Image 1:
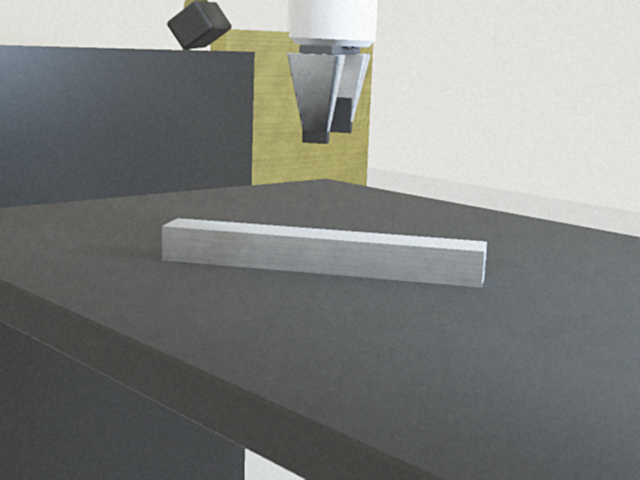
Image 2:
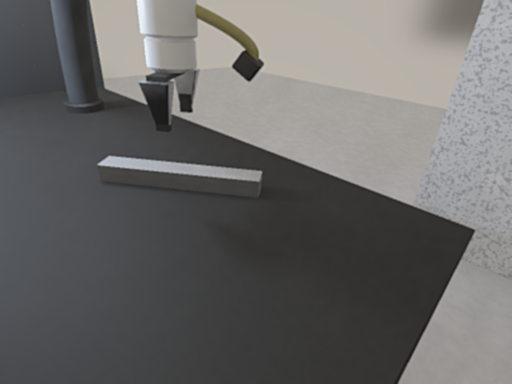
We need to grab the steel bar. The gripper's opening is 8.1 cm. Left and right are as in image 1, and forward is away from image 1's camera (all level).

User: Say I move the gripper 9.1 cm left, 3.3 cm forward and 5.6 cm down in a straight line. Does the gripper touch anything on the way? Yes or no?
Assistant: No
